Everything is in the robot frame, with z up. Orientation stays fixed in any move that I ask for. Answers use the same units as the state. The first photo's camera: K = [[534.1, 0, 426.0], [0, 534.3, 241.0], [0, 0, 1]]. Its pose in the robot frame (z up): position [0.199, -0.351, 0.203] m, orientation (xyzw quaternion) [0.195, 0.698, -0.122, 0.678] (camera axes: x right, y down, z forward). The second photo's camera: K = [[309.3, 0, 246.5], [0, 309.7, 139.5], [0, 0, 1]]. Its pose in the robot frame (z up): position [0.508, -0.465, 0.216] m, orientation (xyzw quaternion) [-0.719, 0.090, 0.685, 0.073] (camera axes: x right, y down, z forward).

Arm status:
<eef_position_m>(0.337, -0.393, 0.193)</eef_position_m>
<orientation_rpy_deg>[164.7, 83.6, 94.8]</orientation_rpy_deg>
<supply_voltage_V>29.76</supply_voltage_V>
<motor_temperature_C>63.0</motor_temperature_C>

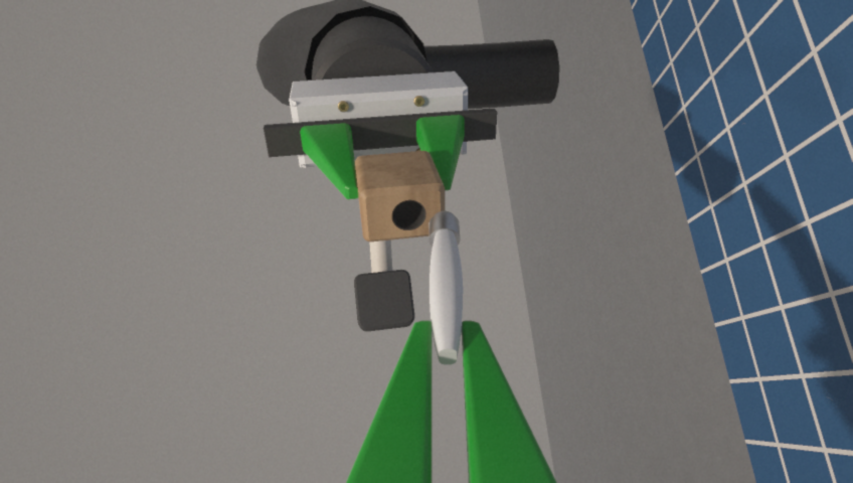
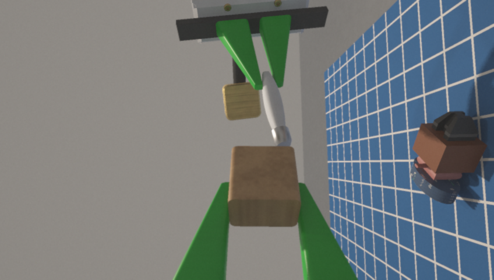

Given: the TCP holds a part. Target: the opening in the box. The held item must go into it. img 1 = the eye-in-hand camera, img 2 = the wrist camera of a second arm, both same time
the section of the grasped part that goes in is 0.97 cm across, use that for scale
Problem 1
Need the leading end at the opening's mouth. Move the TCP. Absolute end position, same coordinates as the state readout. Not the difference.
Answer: (0.347, -0.401, 0.204)

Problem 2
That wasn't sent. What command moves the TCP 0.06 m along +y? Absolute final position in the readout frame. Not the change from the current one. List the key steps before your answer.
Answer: Now at (0.337, -0.393, 0.193)
Move by (0.000, 0.060, 0.000)
x: 0.337 + 0.000 = 0.337
y: -0.393 + 0.060 = -0.333
z: 0.193 + 0.000 = 0.193
So: (0.337, -0.333, 0.193)
